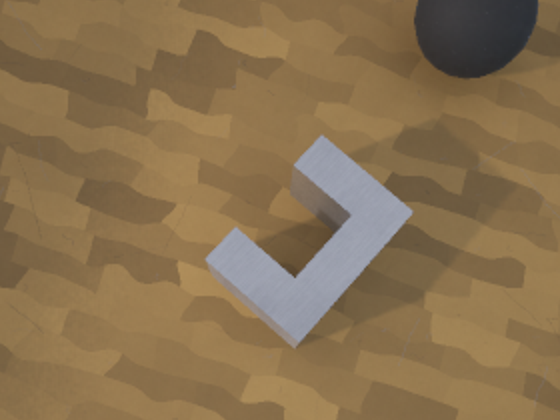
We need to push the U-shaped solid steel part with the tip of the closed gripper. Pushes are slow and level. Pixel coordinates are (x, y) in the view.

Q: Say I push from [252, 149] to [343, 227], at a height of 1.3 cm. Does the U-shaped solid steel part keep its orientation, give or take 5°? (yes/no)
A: no
